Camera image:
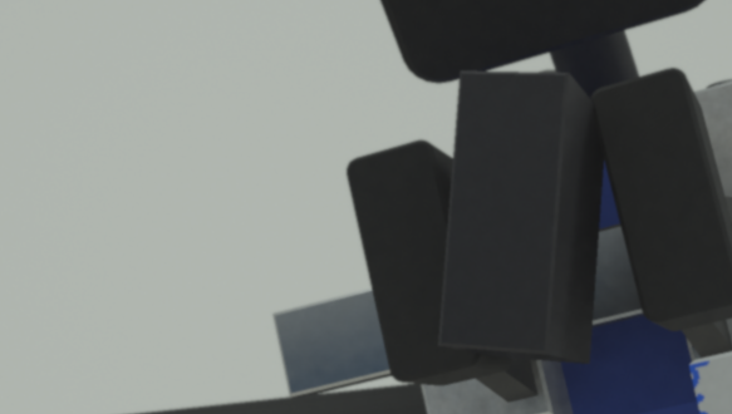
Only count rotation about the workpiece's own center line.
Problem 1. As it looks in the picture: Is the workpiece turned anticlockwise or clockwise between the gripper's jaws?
Clockwise

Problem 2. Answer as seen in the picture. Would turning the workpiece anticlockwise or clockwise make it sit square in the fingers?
Anticlockwise
